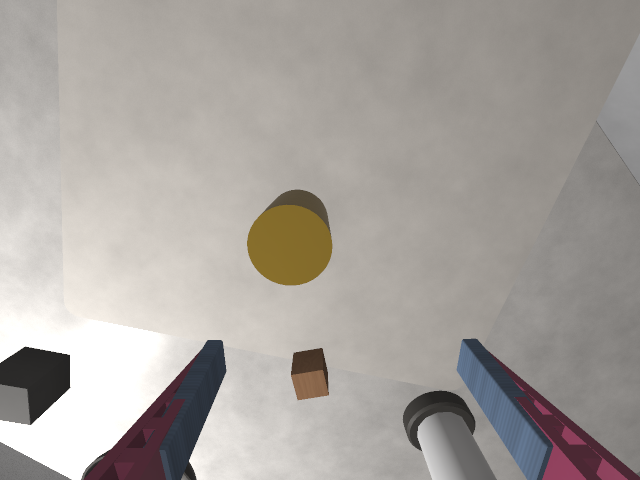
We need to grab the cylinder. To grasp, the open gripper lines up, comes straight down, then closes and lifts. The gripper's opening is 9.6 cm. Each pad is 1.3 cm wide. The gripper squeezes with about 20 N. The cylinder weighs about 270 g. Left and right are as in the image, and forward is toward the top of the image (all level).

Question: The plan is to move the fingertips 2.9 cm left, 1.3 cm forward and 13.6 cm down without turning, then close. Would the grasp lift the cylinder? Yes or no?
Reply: Yes

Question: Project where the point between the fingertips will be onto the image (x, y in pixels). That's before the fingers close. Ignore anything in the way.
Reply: (295, 234)

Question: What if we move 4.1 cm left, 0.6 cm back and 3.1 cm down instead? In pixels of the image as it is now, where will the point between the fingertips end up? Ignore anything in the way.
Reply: (259, 324)

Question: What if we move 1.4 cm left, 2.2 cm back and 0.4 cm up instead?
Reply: (307, 406)
